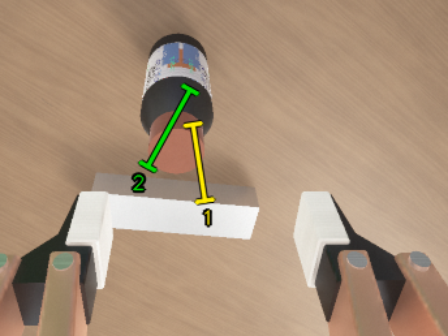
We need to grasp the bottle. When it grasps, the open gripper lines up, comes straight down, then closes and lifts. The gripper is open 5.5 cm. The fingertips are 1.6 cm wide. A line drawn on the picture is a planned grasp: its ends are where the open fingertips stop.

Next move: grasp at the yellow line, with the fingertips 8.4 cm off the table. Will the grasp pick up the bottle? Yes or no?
No
